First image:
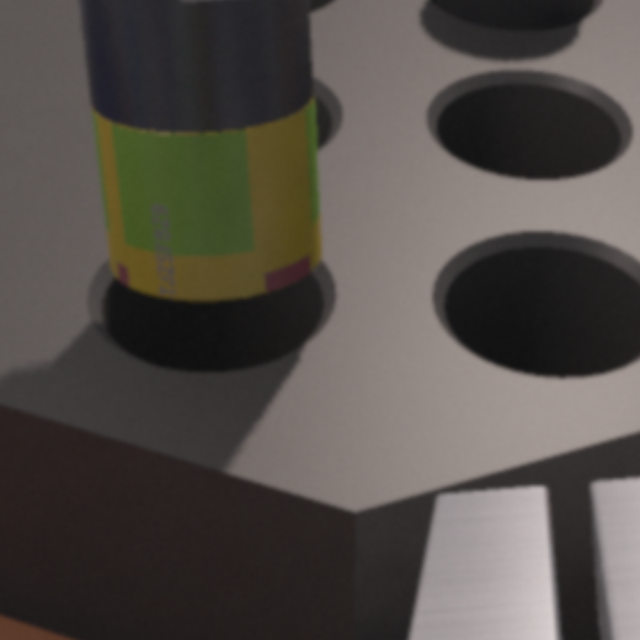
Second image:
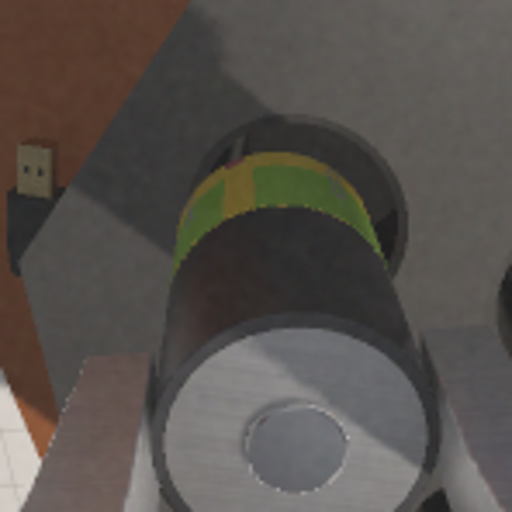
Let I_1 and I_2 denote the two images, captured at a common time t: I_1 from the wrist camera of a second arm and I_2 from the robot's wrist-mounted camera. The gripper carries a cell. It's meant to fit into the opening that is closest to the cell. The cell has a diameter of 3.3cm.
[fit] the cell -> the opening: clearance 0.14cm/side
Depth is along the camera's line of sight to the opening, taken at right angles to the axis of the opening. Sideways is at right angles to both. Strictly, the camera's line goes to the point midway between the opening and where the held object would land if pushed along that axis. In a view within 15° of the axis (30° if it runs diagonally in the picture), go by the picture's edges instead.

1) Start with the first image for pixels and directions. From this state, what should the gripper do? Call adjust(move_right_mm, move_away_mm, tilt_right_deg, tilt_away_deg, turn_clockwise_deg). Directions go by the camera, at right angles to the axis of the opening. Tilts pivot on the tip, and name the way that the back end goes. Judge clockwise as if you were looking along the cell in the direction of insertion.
adjust(-1.0, 2.0, 1, -13, 0)
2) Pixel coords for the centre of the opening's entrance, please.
[213, 293]
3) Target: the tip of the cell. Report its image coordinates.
[217, 257]
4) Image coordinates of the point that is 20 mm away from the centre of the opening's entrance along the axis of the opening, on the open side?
[206, 190]
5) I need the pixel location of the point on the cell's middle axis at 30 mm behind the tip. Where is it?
[201, 72]
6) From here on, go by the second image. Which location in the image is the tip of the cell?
[274, 245]
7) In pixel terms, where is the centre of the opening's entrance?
[295, 224]
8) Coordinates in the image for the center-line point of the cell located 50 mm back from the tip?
[290, 396]
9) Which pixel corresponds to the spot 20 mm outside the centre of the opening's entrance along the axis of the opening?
[273, 267]
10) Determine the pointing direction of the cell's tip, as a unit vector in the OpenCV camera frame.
[-0.03, -0.42, 0.91]
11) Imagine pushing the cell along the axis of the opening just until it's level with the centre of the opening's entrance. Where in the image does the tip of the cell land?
[283, 228]
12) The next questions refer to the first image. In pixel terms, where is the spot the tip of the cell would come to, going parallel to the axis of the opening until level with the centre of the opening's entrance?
[220, 300]
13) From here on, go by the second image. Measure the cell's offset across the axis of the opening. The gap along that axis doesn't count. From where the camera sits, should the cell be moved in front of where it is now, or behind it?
in front
